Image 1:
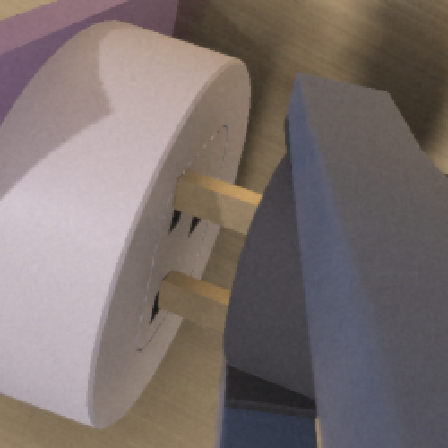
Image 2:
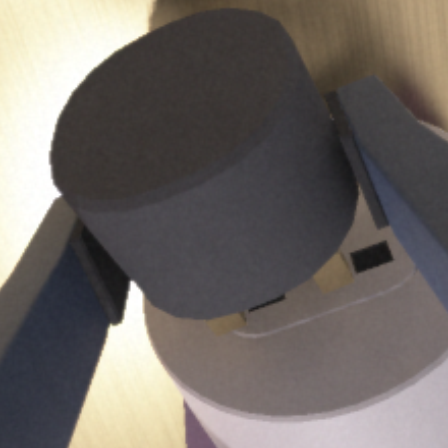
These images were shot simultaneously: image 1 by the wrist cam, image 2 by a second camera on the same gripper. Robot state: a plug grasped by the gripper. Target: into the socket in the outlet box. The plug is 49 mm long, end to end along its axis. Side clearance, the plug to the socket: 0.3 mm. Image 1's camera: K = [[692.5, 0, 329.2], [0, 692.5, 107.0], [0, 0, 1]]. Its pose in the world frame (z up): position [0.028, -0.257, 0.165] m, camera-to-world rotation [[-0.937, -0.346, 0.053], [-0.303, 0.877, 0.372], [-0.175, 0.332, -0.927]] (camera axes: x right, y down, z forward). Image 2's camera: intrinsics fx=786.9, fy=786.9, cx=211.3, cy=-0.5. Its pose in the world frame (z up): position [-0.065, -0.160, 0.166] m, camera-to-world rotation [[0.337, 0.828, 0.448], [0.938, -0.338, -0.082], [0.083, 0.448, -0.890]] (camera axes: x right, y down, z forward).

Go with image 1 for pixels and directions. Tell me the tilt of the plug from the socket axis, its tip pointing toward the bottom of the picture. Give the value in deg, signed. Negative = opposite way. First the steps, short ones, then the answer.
Tip at (193, 216)
20 mm back along its center line: (287, 249)
If it were straight, that would be at (289, 249)
The difference has a component of 1.6 px toward the bottom of the picture
At about 5.27 px/mm, that's 1.6 / 5.27 = 0.3 mm
Its tail end leans asin(0.3 / 20) = 1° that way, so its tip points toward the top of the picture
=> -1
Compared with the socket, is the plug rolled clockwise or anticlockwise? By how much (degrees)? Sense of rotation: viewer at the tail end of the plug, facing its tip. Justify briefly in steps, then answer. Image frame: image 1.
Across its tip, its midline runs from (184, 274) to (204, 153)
Matched to the socket, that would run from (183, 274) to (204, 153)
So it's rolled about 0°
=> 0 deg
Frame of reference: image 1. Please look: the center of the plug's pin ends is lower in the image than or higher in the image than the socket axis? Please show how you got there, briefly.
Tip at (193, 216), socket at (185, 234)
Gap along the axis ≈ 1.9 mm
Pushed straight in, it lands at (184, 213)
Its miss has a component of 19.6 px toward the top of the picture
Scale that way ≈ 5.06 px/mm
Offset = 19.6 / 5.06 = 3.9 mm
=> Higher
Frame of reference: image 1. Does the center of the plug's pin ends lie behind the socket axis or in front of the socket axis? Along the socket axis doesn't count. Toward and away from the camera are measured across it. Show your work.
Image 1: tip at (193, 216), socket at (185, 234)
Image 2: tip at (274, 261), socket at (308, 240)
Let g be the gap along the axis, d the offset away from image 1's camera, and s the offset downward in image 1
s ≈ -3.9 mm
In image 1 it looks 0.3 mm out along the axis: 0.98 g + 0.2 d = 0.3
In image 2 it looks -8.0 mm across the axis (right is positive): 0.67 d + 0.74 s = -8.0
Solving: g = 1.9 mm, d = -7.6 mm
=> In front
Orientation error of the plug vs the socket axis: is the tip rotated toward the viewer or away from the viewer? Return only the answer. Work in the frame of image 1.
Away
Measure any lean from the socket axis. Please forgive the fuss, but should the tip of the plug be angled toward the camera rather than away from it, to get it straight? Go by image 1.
Yes
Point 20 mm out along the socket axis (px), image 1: (276, 265)
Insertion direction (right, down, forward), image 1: [-0.95, -0.31, 0.07]
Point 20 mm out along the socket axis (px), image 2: (275, 171)
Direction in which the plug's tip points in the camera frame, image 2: [0.41, 0.74, 0.52]
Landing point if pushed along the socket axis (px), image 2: (277, 268)
